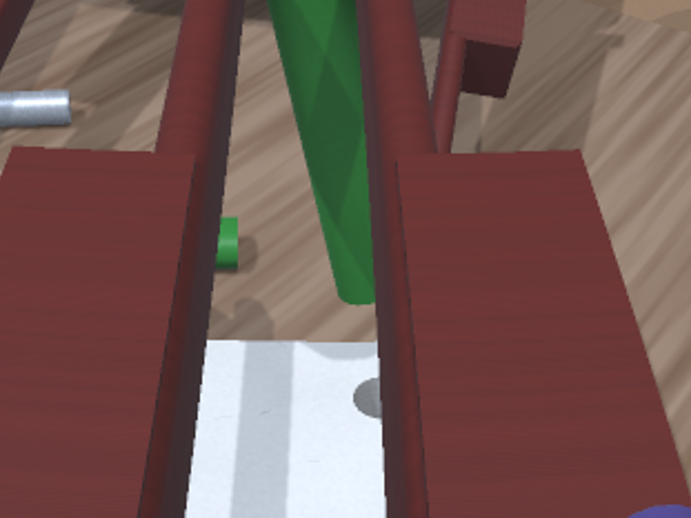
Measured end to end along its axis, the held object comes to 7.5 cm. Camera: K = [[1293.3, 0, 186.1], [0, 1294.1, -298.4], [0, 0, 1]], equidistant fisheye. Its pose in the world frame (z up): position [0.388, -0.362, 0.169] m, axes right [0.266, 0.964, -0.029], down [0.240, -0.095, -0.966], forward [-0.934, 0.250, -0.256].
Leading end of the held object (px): x=375, y=284
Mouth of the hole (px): x=394, y=397
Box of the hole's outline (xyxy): [353, 376, 436, 419]
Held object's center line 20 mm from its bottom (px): x=353, y=181
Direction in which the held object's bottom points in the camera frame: [0.23, 0.94, 0.24]
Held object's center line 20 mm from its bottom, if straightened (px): x=382, y=178
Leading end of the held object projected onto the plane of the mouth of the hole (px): x=370, y=367
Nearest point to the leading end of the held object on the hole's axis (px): x=402, y=314
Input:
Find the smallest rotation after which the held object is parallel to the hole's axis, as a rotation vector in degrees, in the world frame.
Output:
[-11, 4, 0]
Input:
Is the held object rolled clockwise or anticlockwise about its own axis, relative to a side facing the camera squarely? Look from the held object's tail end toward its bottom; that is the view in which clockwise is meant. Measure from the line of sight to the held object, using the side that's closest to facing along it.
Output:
Clockwise
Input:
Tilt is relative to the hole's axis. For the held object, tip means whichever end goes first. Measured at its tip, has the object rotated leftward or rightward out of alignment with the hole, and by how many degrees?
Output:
Rightward, 12°
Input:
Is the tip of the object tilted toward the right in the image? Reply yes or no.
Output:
yes
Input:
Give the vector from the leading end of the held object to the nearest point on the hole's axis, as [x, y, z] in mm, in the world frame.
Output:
[7.6, 0.9, 0.0]
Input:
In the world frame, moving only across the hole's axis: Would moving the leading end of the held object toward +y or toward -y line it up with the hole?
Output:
+y
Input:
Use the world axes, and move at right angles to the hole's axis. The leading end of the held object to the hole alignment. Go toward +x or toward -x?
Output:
+x
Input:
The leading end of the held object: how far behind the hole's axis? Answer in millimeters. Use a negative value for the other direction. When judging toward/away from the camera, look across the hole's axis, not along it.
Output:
6.5
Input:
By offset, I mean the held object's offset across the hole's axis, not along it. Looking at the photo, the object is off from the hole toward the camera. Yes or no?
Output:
No
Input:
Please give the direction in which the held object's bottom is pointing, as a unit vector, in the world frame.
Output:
[0.07, 0.19, -0.98]
